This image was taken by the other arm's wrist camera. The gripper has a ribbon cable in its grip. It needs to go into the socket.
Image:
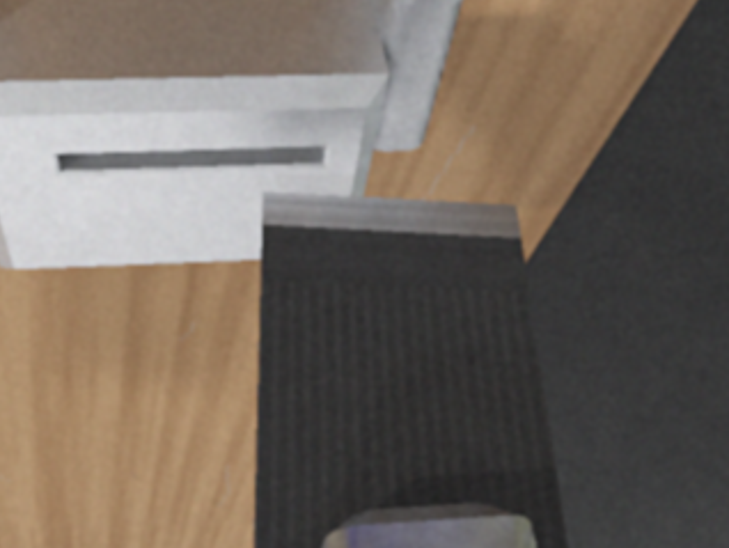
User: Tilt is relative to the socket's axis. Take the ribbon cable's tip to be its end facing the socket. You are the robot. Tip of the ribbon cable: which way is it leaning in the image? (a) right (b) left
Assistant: a
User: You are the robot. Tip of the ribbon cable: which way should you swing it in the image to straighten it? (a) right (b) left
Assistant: b
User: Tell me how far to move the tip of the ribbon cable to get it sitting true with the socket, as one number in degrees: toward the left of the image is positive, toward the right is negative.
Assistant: 7°
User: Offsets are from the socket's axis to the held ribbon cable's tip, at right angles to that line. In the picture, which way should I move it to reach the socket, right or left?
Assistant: left
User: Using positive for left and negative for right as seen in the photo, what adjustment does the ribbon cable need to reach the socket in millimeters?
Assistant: +17.3 mm
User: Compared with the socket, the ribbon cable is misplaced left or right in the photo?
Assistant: Right
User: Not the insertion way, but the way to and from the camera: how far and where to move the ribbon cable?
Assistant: 4.7 mm closer to the camera
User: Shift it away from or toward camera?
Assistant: Toward
